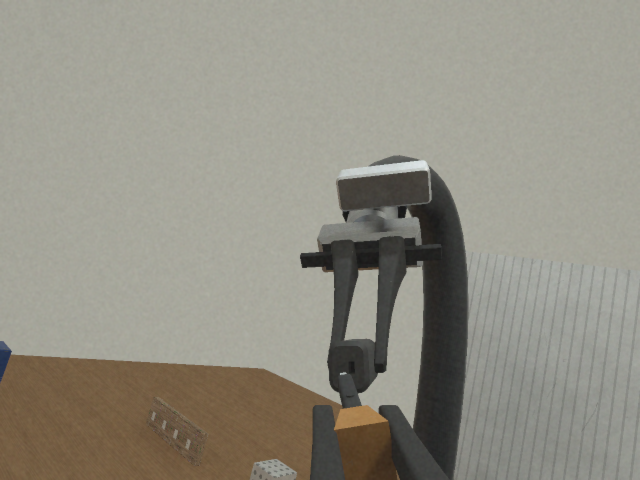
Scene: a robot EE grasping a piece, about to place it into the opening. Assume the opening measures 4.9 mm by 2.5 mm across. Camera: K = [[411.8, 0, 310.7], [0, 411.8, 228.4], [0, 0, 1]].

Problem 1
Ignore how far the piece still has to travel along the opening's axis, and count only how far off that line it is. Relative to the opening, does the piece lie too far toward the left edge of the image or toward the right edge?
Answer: It lies too far toward the right edge.
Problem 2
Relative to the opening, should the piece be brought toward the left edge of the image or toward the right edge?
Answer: It should be brought toward the left edge.
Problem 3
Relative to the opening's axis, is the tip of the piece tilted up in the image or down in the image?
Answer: Up
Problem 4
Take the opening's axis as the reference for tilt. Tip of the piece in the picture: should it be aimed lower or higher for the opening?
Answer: lower
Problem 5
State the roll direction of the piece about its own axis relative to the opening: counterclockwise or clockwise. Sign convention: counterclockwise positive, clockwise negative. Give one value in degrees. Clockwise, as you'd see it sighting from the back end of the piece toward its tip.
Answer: 6
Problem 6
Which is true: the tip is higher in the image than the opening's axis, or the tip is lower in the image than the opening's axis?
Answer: Lower
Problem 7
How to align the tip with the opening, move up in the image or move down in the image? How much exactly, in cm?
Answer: 0.1 cm up
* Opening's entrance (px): (351, 367)
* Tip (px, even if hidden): (343, 378)
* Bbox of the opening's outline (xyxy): [348, 361, 354, 373]
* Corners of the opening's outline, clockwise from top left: (348, 361), (354, 361), (354, 373), (348, 373)
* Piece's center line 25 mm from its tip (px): (351, 407)
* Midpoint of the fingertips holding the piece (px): (355, 415)
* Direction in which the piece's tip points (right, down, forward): [-0.02, 0.02, 1.00]
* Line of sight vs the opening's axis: 10 degrees
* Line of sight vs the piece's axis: 20 degrees
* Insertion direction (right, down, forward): [0.24, 0.23, 0.94]
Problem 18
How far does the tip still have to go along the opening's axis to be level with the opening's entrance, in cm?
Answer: Can't tell exactly from nearly end-on: about 2.2 to 4.1 cm. A look from the side would settle it.
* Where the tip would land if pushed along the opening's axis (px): (353, 371)
